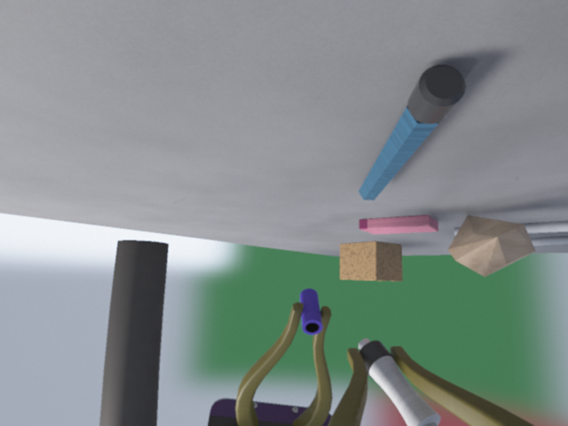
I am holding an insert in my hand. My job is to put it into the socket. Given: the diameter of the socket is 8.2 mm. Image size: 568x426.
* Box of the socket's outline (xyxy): [305, 322, 319, 332]
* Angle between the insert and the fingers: 34°

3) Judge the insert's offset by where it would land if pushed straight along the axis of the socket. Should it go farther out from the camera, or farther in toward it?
Farther in toward the camera, 8.1 mm.

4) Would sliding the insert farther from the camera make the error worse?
Yes
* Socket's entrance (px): [312, 327]
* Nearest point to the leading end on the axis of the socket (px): [313, 340]
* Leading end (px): [363, 343]

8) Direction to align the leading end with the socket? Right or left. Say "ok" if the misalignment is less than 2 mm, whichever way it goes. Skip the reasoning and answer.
Left

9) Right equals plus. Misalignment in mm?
27.0 mm
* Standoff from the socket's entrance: 9.6 mm
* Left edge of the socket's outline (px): [305, 328]
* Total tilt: 21°
